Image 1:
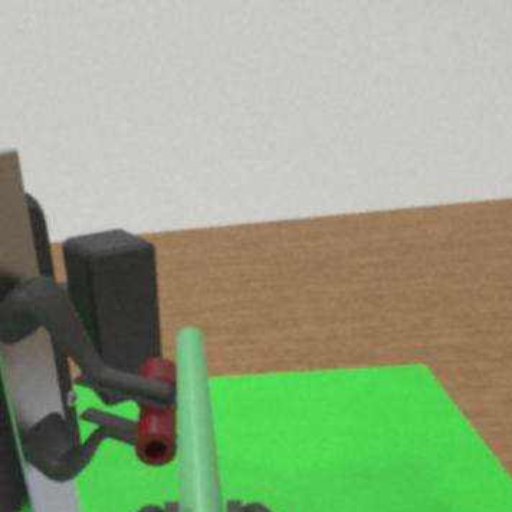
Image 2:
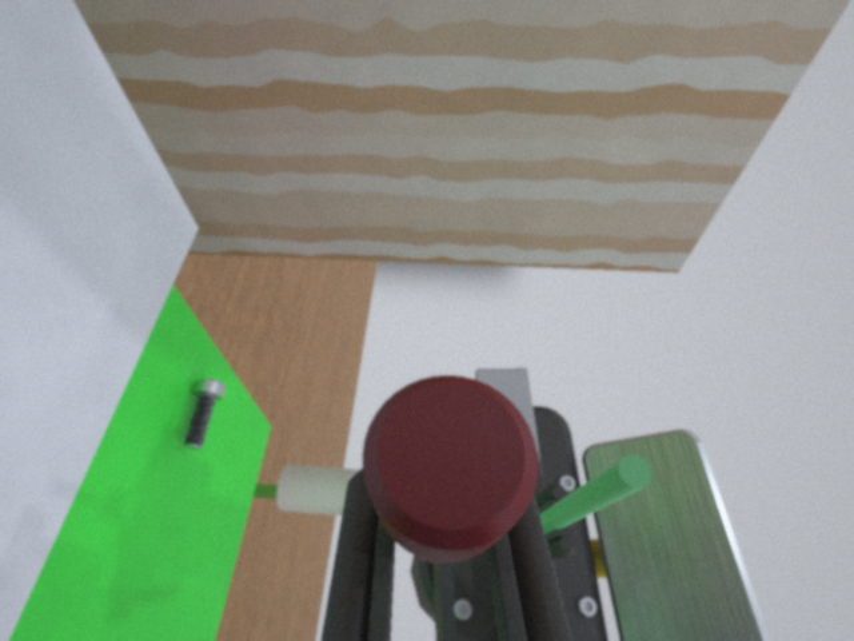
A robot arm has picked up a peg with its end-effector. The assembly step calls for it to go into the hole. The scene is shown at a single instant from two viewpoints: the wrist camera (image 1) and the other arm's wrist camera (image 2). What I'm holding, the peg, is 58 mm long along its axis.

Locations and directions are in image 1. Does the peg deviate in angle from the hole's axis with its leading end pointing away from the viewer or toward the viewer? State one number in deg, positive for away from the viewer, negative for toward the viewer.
-1
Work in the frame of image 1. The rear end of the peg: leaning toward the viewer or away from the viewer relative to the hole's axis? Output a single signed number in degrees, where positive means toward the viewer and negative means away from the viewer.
-1
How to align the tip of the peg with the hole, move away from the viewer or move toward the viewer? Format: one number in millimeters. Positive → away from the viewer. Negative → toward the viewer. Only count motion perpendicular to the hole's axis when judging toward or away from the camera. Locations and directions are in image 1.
28.5
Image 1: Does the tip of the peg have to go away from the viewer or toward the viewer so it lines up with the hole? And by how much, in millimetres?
28.5 mm away
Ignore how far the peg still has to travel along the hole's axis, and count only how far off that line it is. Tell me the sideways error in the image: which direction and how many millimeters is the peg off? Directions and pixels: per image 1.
Right, 6.1 mm
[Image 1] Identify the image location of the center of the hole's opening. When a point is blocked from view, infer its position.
(155, 450)
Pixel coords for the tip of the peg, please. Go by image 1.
(189, 339)
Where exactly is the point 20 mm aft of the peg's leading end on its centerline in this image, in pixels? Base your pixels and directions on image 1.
(194, 406)
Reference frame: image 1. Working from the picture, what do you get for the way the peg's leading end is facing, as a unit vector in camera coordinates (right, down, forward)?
[-0.01, -0.49, 0.87]
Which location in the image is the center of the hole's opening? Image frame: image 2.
(436, 522)
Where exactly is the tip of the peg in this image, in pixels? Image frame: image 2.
(635, 471)
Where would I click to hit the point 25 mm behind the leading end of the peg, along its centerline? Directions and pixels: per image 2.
(579, 503)
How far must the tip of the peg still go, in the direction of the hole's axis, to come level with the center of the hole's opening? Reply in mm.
6.1 mm
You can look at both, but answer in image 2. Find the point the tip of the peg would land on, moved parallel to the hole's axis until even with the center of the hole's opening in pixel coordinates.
(653, 459)
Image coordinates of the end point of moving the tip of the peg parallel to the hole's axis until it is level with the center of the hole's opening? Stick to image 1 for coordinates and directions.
(188, 324)
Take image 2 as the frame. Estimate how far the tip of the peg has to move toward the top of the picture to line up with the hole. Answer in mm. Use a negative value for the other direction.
-7.7
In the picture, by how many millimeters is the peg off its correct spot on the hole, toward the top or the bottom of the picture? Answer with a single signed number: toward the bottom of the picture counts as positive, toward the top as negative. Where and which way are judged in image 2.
-7.7 mm
